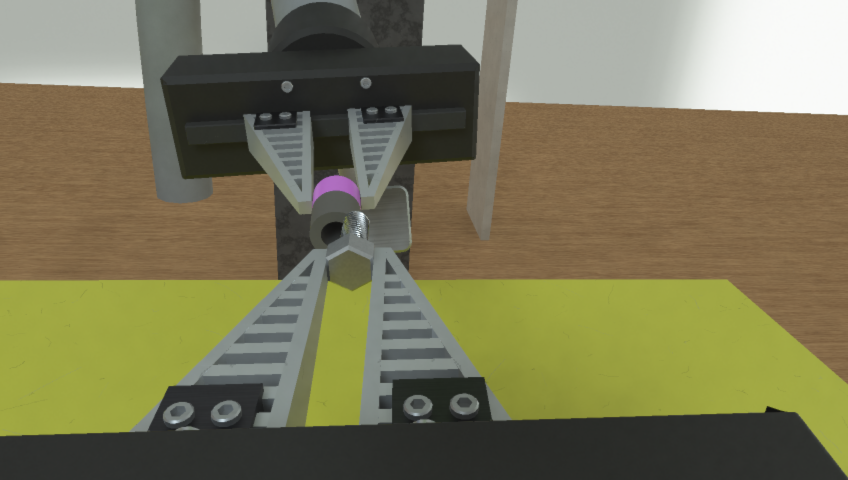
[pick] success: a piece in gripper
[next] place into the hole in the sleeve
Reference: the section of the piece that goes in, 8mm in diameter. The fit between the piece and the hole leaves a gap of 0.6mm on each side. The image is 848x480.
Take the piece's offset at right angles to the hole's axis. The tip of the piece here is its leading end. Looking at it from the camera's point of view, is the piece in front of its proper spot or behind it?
front
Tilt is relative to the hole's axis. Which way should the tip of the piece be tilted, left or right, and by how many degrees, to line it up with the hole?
Left, 5 degrees
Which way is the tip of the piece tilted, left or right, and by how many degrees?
Right, 5 degrees
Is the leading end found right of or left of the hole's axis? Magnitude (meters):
right, 0.0062 m
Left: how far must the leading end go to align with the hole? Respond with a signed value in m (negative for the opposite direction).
0.0062
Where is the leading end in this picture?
[356, 221]
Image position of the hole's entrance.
[335, 234]
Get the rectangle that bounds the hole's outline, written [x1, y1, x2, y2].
[320, 221, 351, 247]
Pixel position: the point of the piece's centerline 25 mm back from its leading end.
[350, 264]
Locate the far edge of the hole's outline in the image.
[336, 247]
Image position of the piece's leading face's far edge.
[356, 233]
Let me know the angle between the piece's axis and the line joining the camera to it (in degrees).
28°
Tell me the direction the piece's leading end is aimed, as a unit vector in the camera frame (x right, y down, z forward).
[-0.04, -0.49, 0.87]
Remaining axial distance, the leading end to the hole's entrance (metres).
0.0017 m
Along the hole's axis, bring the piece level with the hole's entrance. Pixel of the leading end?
[356, 219]
